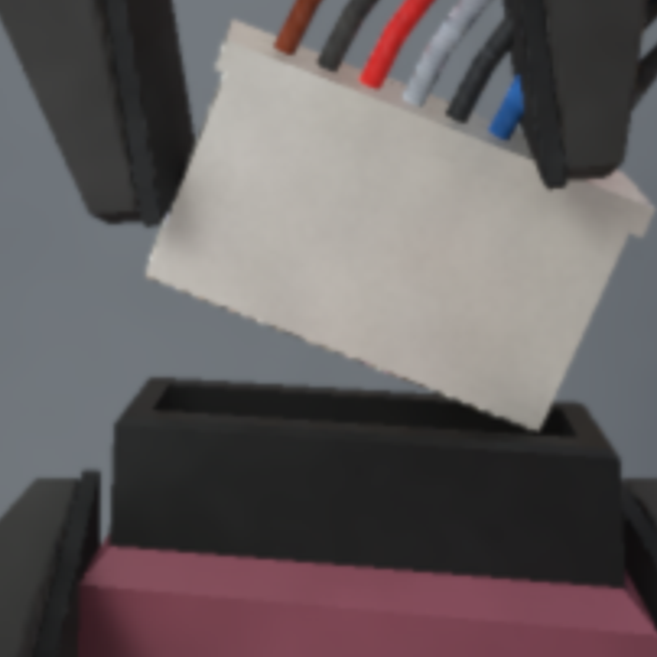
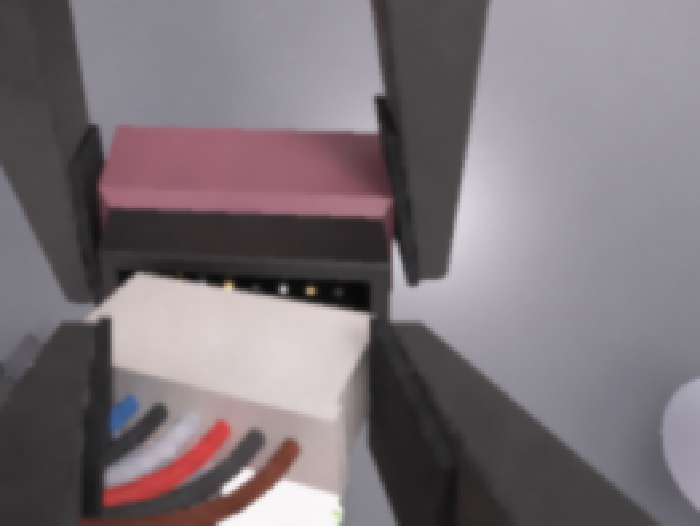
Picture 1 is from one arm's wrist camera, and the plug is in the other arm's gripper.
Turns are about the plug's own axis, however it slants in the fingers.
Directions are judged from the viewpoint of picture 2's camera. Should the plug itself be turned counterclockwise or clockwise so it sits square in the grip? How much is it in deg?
clockwise, 7°
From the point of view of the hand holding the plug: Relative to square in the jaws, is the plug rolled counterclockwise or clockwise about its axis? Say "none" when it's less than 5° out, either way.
counterclockwise
